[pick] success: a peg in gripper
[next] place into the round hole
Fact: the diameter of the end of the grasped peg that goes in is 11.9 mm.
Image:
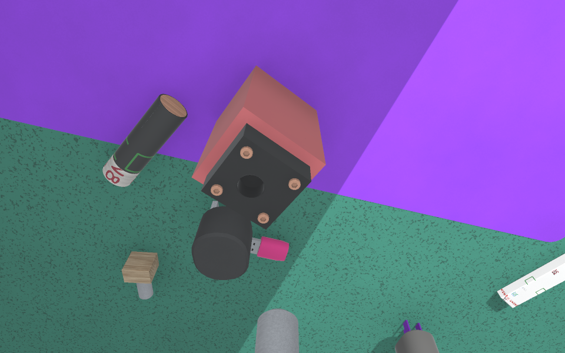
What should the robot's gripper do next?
Move the peg 14.5 mm left and 2.0 mm farther from the camera. Then slide it straight in.
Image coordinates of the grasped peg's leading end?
(278, 318)
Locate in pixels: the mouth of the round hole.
(250, 186)
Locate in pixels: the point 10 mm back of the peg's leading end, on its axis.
(276, 349)
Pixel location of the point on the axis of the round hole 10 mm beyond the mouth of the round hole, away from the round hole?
(248, 199)
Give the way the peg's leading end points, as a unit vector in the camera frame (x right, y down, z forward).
[0.02, -0.51, 0.86]
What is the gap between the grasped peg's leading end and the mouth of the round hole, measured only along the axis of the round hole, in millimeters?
72.5
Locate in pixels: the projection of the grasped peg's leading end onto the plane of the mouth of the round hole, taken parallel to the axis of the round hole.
(282, 186)
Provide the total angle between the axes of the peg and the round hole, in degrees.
0
